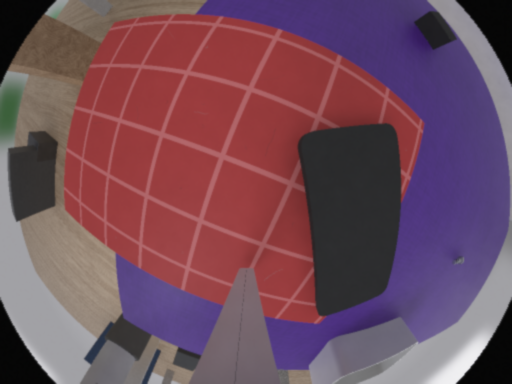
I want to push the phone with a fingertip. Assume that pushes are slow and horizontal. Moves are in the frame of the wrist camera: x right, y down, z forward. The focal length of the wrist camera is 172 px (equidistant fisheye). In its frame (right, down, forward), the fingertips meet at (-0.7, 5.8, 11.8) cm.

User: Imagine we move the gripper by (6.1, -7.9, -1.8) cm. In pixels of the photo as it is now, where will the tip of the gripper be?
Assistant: (341, 158)

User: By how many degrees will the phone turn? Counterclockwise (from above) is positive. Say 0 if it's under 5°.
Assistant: -19

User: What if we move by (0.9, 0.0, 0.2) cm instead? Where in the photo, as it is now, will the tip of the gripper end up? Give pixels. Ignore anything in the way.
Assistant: (259, 269)
